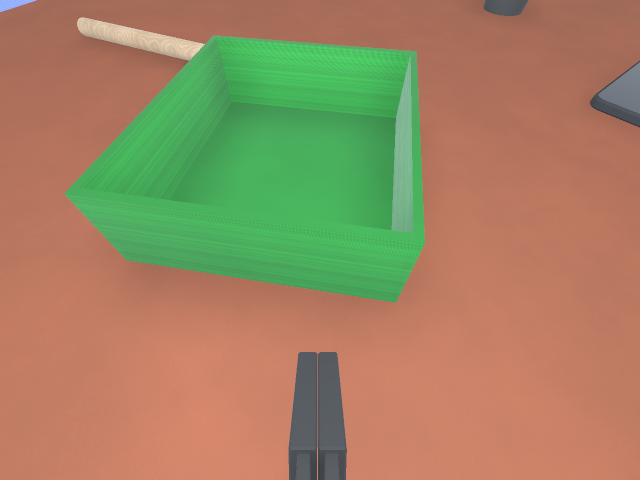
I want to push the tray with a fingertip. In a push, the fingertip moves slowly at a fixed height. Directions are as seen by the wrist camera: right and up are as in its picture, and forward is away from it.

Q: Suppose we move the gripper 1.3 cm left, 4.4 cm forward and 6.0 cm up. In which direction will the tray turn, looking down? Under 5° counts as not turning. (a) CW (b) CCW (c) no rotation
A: c

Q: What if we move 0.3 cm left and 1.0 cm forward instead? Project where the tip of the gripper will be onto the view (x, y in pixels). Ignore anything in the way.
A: (308, 357)

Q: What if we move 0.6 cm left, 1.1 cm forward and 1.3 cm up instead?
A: (301, 323)
